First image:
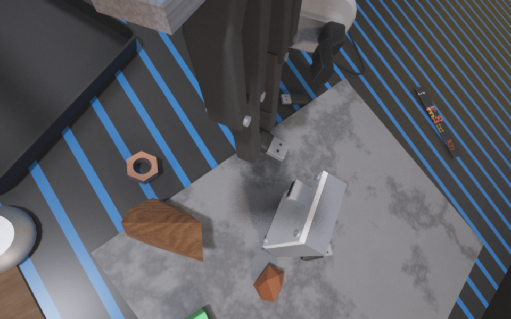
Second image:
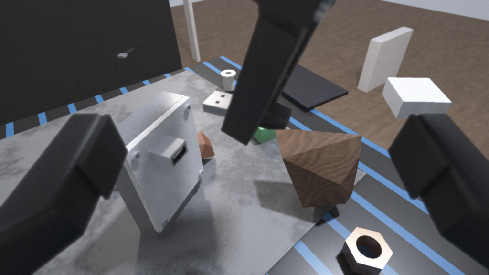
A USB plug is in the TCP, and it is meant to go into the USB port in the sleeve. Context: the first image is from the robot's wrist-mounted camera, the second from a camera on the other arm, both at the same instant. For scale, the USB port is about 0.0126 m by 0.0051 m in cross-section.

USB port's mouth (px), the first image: [290, 189]
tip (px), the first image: [285, 153]
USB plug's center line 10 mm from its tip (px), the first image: [272, 145]
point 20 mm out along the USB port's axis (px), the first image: [269, 177]
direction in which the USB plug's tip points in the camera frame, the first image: [0.88, 0.46, 0.12]
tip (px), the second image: [209, 100]
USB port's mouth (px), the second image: [179, 154]
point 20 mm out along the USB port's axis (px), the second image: [208, 163]
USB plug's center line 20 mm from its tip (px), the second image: [250, 110]
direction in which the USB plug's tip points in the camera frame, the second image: [-0.92, -0.25, 0.30]
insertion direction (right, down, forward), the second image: [-0.91, -0.24, 0.33]
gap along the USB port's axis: 27 mm
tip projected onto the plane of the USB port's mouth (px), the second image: [161, 90]
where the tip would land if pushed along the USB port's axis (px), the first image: [319, 172]
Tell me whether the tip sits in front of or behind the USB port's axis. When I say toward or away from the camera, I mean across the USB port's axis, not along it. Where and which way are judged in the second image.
in front
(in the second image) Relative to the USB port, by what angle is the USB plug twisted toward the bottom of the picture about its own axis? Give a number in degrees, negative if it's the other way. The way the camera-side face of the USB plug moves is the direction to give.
0
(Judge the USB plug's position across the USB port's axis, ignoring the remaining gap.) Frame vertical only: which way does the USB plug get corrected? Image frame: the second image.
Toward the bottom
